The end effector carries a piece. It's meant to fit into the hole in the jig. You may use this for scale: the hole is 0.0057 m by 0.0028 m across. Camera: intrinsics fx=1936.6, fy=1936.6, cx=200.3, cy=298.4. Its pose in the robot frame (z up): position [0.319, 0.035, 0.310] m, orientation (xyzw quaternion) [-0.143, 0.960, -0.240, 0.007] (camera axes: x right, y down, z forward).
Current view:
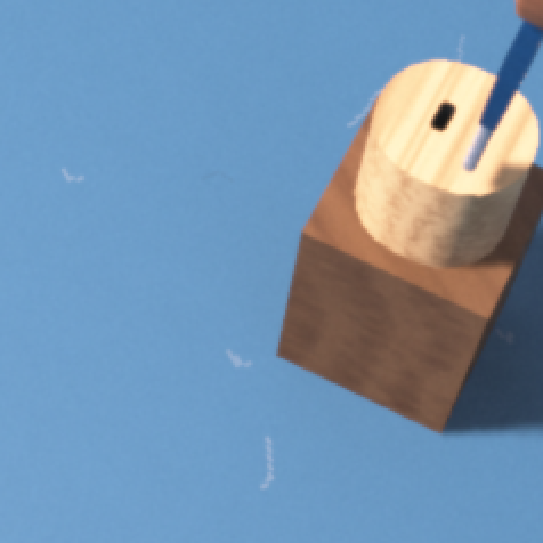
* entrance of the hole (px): [443, 116]
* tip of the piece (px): [473, 158]
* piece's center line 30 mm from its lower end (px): [521, 55]
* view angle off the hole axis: 35°
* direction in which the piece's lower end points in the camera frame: [-0.08, 0.38, 0.92]
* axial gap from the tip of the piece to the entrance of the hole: 5.5 mm
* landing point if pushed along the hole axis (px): [466, 178]
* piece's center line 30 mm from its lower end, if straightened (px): [514, 38]
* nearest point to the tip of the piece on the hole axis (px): [449, 96]
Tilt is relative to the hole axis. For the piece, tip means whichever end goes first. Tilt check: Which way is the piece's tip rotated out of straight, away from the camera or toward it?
The tip is rotated 4° away from the camera.
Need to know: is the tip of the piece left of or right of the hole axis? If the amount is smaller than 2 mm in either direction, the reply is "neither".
right
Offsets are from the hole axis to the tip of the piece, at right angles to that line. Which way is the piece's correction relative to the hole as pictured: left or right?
Left
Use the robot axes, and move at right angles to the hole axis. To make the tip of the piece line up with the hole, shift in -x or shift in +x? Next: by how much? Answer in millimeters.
+x, 5.7 mm
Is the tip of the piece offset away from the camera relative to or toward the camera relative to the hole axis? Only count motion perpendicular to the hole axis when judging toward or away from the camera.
toward
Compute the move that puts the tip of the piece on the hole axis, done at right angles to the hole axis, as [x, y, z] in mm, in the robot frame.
[5.7, -9.5, 0.0]
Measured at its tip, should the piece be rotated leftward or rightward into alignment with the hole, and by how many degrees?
Rightward, 3°
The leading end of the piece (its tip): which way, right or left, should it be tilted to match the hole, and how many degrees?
Right, 3°
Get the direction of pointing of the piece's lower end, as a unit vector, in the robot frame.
[0.05, -0.08, -1.00]
